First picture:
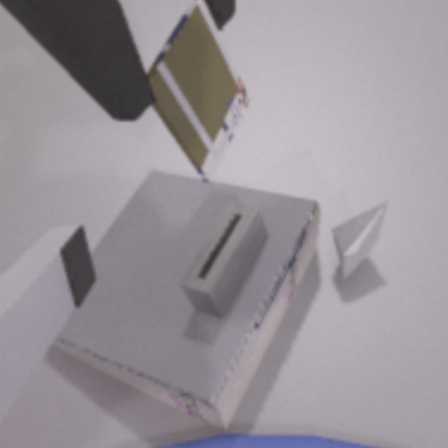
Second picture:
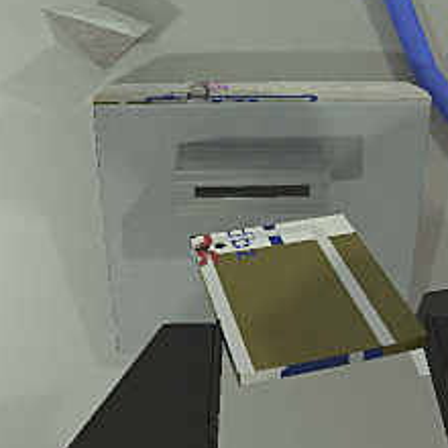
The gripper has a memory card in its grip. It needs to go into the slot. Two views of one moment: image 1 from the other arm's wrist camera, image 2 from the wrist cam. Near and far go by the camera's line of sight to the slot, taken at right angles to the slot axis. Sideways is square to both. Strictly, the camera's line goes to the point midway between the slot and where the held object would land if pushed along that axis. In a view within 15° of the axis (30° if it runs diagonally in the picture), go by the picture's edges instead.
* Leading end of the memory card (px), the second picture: (267, 230)
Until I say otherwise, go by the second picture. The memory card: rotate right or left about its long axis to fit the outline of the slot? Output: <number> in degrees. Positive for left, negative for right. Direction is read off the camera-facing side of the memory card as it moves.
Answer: -2
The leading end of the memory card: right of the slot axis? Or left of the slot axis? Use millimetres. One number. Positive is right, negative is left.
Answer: 1.9
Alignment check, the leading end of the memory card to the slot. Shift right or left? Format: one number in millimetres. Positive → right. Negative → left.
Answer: -1.9
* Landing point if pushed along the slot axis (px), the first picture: (271, 257)
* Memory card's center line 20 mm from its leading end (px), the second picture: (307, 305)
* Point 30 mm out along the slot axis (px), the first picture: (187, 173)
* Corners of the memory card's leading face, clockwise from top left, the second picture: (189, 236), (342, 213), (342, 225), (190, 248)
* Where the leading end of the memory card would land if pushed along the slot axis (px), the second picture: (253, 117)
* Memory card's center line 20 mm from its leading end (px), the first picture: (194, 80)
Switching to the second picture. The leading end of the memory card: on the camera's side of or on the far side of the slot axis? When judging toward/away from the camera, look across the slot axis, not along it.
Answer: Camera's side
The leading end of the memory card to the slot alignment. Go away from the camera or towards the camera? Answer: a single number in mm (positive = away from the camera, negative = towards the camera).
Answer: 17.1
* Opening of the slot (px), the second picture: (252, 192)
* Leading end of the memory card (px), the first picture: (228, 139)
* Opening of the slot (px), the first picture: (219, 244)
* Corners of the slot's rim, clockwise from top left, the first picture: (234, 213), (242, 214), (204, 278), (196, 276)
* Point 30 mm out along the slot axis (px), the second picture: (261, 270)
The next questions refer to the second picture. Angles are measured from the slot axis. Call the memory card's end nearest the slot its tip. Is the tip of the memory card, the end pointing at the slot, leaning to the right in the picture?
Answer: No
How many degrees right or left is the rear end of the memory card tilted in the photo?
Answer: 11° right.
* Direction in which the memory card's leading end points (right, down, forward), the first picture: [0.26, 0.48, 0.84]
